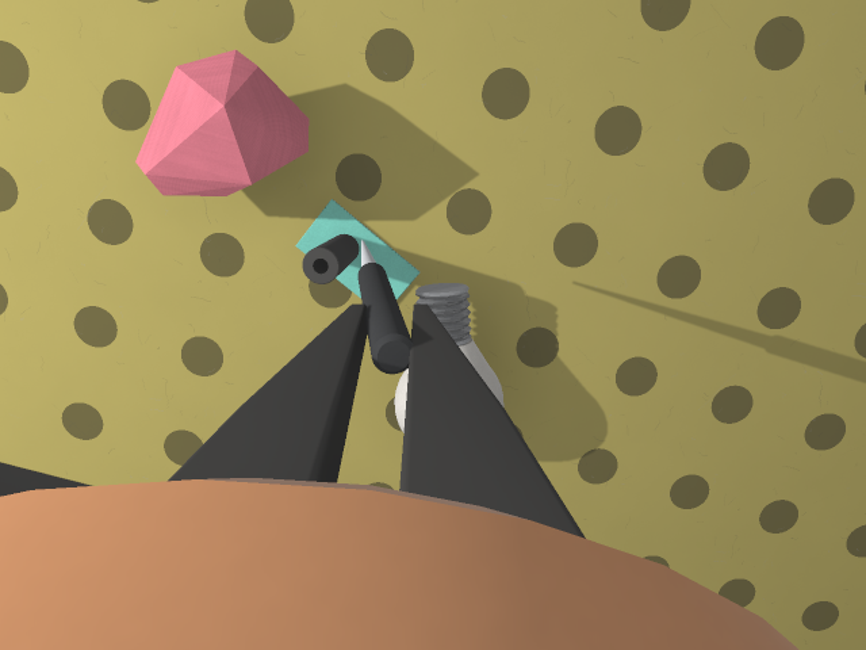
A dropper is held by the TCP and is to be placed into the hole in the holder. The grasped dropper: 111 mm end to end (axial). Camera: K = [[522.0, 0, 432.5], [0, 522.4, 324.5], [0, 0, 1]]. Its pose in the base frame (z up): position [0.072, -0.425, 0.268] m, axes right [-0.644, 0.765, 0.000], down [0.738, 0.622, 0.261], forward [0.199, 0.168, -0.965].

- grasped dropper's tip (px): x=362, y=241
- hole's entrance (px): x=320, y=266
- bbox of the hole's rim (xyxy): [312, 258, 328, 273]
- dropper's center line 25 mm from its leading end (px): x=366, y=256
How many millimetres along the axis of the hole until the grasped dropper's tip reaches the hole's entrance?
Unclear when looking along the axis: probably 0 to 12 mm. A look from the side would help.
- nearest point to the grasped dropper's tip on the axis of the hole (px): x=316, y=269
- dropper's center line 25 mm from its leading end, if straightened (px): x=352, y=249
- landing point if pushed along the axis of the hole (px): x=364, y=239
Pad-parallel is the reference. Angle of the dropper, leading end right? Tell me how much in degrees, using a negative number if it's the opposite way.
-10.2
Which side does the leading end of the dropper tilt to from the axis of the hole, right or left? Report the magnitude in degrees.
10.2° left
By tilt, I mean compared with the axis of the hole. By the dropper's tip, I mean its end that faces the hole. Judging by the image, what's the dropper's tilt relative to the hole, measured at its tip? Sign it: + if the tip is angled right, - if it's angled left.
-10.2°
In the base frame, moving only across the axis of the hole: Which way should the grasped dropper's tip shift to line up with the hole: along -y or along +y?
-y
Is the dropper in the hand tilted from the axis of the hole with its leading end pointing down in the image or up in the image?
up
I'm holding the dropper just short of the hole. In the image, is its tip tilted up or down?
Up
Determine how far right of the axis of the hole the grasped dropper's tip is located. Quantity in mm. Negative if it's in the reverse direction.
18.0
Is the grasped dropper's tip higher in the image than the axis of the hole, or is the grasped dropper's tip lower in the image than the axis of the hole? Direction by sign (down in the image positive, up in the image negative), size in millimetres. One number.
-10.4
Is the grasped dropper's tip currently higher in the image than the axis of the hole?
yes
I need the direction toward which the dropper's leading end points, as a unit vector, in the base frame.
[0.05, -0.19, -0.98]
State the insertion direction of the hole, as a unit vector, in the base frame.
[0.00, 0.00, -1.00]
